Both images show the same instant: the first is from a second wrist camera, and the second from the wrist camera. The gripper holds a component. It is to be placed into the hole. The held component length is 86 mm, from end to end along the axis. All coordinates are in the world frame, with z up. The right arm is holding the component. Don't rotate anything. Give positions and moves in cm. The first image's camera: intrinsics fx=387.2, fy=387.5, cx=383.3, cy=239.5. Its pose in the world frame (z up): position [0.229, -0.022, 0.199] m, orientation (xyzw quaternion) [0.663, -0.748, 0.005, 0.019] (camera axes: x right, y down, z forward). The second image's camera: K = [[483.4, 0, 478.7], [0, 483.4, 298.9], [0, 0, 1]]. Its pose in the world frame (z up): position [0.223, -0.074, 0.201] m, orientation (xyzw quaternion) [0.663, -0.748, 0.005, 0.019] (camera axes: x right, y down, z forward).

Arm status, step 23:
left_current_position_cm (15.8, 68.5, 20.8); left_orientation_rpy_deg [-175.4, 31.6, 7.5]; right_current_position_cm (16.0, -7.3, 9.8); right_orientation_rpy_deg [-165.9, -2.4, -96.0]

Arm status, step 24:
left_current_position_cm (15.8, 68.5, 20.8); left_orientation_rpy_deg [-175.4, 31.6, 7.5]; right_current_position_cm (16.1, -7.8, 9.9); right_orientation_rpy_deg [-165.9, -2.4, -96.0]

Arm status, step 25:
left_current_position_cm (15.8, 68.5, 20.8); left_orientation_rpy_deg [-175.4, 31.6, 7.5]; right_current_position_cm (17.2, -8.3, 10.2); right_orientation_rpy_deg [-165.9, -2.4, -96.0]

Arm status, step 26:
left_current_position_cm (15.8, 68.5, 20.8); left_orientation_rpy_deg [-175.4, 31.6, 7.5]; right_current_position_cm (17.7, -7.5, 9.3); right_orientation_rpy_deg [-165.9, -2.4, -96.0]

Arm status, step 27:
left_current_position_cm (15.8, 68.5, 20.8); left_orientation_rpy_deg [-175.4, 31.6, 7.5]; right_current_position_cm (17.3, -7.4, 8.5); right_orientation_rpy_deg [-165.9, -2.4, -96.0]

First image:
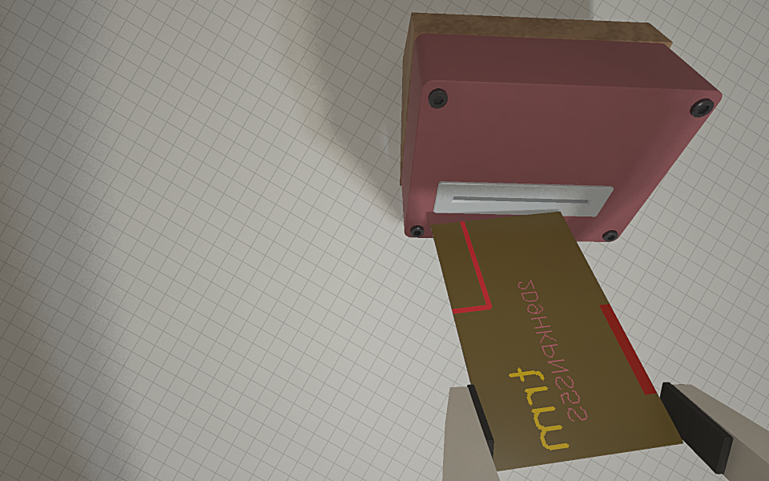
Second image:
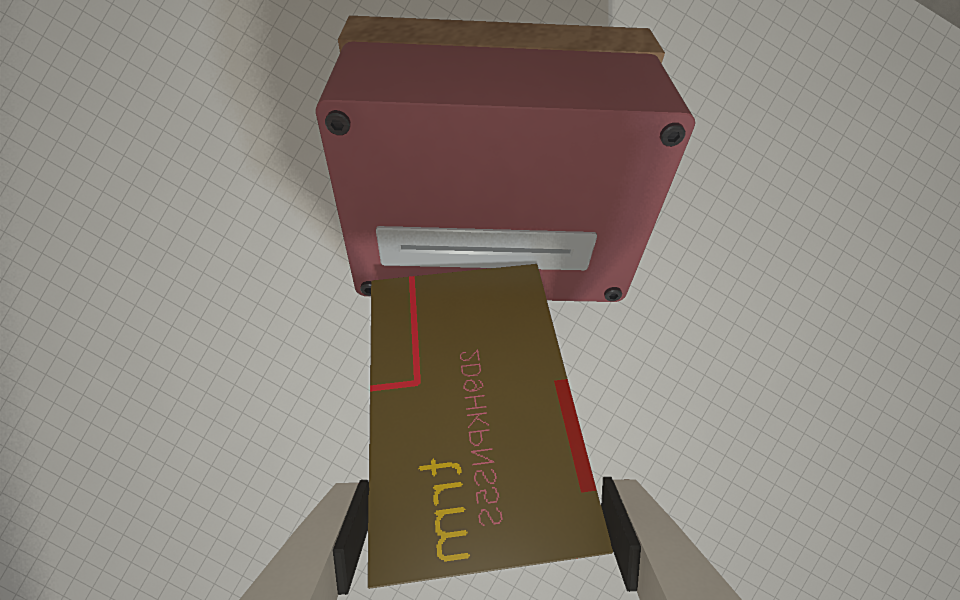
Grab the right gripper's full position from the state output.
(17.3, -7.4, 8.5)
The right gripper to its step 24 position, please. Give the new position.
(16.1, -7.8, 9.9)
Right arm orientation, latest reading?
[-165.9, -2.4, -96.0]
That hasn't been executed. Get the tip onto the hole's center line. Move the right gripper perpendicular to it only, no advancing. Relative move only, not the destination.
(0.2, -1.0, 0.4)
